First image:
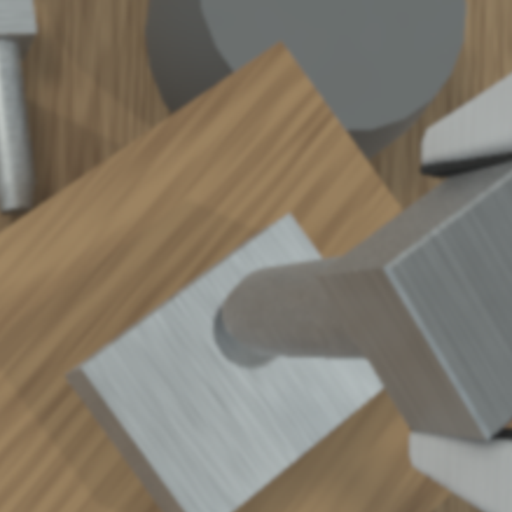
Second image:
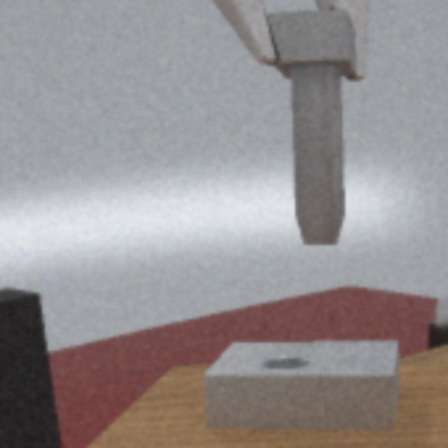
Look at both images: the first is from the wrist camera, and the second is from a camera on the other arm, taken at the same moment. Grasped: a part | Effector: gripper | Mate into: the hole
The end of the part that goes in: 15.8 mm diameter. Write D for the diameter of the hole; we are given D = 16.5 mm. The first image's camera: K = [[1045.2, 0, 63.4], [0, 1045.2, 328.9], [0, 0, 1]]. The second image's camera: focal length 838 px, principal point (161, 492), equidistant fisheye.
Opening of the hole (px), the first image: (250, 329)
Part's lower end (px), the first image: (248, 313)
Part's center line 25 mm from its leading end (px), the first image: (313, 309)
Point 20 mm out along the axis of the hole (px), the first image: (286, 316)
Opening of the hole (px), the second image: (285, 362)
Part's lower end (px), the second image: (320, 244)
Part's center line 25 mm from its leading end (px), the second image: (318, 166)
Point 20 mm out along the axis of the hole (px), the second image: (281, 304)
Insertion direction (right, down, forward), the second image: [0.10, 0.92, 0.39]
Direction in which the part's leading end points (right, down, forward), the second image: [0.03, 0.96, 0.28]
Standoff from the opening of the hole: 40.6 mm
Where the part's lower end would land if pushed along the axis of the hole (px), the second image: (327, 368)
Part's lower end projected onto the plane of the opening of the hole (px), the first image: (180, 340)
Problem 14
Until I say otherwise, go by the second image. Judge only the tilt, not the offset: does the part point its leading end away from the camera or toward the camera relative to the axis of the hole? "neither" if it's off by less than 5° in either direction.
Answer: Toward
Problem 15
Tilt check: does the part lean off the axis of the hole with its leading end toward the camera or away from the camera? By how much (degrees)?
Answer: 7.1° toward
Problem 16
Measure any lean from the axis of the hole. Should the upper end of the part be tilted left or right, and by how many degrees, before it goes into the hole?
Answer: Left, 2.9 degrees
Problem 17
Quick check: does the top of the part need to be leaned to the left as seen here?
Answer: Yes.
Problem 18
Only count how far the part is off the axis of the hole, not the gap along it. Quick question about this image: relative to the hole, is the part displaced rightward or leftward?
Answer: It's displaced rightward.
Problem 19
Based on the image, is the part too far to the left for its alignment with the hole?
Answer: No
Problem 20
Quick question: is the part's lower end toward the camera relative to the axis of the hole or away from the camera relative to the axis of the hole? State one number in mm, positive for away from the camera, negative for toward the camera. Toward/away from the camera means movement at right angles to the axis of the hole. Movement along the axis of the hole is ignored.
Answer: -9.8
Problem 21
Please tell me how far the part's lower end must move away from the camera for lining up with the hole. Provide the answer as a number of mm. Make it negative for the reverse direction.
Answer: 9.8
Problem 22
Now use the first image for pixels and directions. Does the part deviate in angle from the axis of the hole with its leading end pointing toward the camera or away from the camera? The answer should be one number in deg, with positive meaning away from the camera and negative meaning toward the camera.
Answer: -0.3
